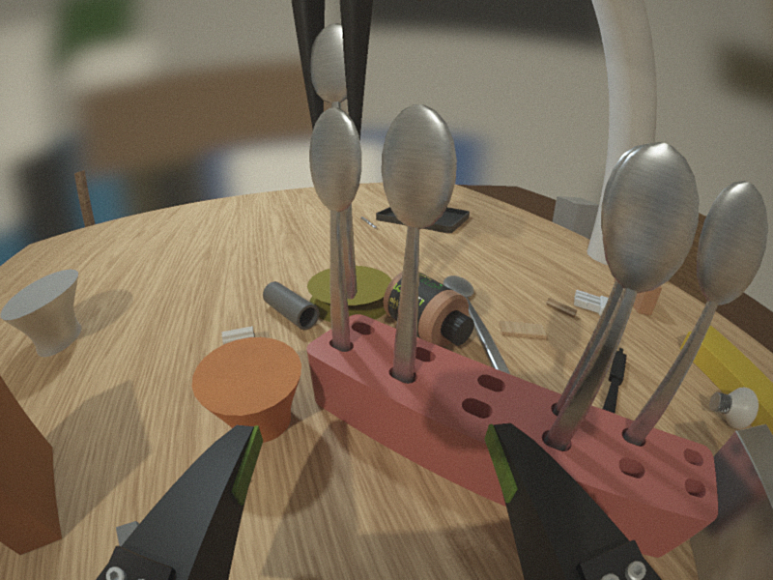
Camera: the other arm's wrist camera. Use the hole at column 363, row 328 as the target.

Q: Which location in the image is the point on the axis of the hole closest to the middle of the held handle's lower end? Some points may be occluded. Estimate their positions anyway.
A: (362, 310)

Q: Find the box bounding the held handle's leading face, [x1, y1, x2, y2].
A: [344, 295, 354, 299]

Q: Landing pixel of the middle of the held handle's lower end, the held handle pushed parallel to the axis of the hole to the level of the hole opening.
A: (349, 314)

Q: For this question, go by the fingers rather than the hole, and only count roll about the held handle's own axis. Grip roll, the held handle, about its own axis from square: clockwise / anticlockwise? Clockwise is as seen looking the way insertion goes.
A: anticlockwise

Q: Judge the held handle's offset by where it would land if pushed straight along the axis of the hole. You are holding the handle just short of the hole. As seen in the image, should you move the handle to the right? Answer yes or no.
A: Yes

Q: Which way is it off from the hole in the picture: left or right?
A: Left

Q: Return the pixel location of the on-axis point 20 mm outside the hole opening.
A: (362, 295)

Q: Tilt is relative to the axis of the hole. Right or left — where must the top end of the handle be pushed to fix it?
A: It must be pushed to the right.

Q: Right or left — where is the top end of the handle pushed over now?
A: It is pushed over to the left.

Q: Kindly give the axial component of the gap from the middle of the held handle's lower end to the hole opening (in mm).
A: 11 mm

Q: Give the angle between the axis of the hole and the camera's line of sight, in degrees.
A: 54.7°

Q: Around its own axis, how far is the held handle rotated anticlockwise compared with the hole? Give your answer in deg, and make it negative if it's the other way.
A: 16.2

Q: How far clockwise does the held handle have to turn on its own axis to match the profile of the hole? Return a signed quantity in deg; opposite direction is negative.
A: 16.2

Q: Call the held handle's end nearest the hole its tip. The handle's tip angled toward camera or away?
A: toward

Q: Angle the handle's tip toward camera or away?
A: away

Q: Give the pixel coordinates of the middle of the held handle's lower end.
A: (349, 297)

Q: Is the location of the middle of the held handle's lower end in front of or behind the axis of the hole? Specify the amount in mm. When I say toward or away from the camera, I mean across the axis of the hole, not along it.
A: behind, 14 mm

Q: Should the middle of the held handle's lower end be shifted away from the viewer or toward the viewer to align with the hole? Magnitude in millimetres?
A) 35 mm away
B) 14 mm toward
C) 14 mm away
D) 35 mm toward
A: B

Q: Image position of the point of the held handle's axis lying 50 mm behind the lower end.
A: (342, 207)
